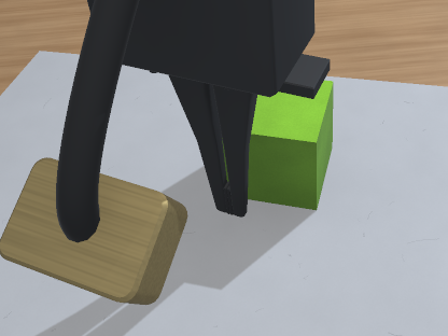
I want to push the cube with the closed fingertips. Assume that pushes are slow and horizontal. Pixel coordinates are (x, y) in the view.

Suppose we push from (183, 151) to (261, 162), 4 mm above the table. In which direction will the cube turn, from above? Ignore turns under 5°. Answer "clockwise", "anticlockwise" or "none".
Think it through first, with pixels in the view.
In the view, it goes mostly right.
The center of mass is at (280, 139). Projected to the push's height, it's at (282, 165).
The push's line passes through the center of mass.
Pushing right, through the center of mass, slides it with almost no turn.
Answer: none
